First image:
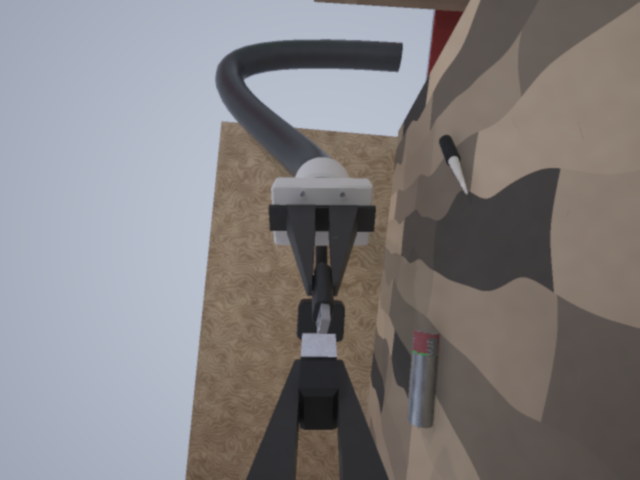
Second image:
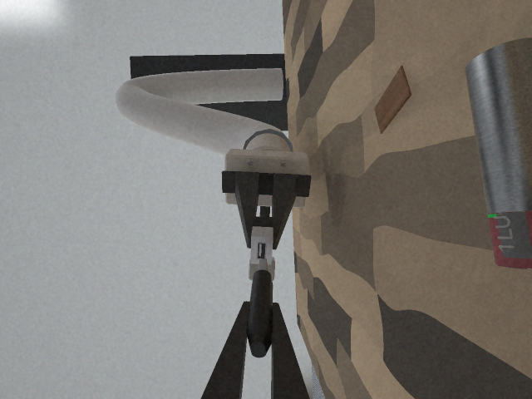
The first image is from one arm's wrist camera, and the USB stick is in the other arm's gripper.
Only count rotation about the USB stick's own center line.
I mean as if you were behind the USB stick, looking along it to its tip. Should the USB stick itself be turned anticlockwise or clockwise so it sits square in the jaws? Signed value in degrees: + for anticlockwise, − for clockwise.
-11
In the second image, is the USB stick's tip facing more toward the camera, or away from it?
Away
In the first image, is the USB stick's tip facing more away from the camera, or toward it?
Toward
